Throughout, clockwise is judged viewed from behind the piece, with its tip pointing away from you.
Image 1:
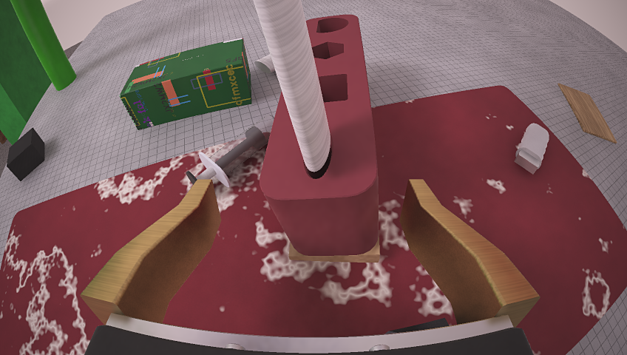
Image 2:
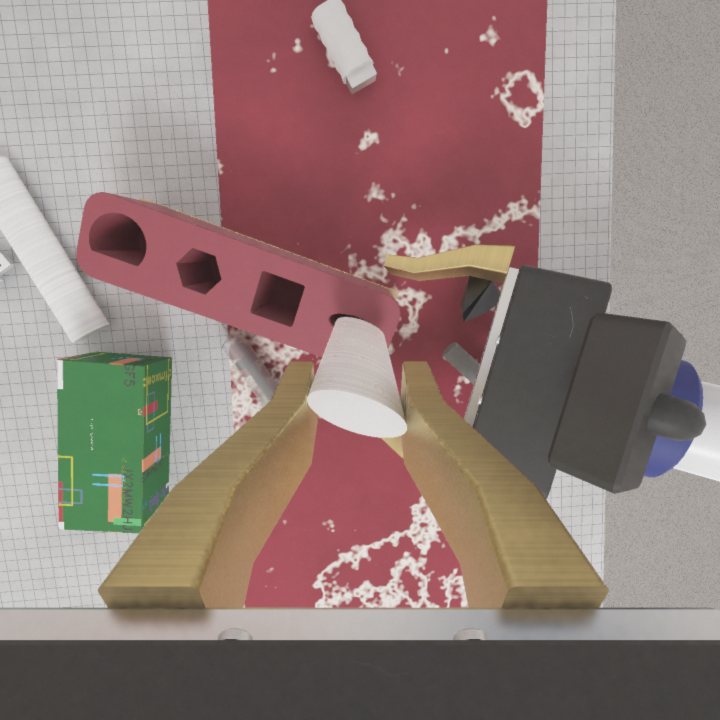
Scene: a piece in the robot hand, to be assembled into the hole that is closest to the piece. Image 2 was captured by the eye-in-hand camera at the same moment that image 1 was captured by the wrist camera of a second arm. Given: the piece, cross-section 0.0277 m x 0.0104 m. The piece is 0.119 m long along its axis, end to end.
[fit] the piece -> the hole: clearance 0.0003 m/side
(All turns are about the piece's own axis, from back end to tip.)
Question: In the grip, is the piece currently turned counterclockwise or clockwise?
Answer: clockwise
